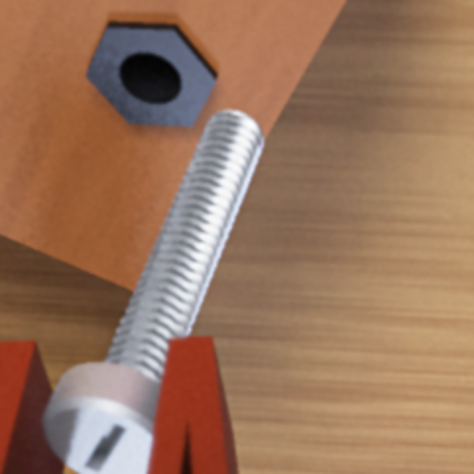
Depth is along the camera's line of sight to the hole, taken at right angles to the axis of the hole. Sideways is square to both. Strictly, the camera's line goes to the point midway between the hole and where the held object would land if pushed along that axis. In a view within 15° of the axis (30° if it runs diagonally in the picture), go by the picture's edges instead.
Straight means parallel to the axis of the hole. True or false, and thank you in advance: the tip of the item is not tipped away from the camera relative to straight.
True
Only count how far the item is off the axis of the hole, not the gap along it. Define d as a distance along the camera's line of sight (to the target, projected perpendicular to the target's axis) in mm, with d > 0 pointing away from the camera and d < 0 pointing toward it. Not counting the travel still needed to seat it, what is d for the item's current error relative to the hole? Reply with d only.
-5
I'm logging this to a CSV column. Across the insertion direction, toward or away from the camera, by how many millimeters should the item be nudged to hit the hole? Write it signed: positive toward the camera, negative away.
-5
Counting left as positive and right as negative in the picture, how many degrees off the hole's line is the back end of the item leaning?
5°
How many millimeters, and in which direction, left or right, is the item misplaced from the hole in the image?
10 mm, right
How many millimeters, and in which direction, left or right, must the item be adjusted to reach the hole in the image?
10 mm, left
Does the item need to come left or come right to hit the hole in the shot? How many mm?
Left, 10 mm
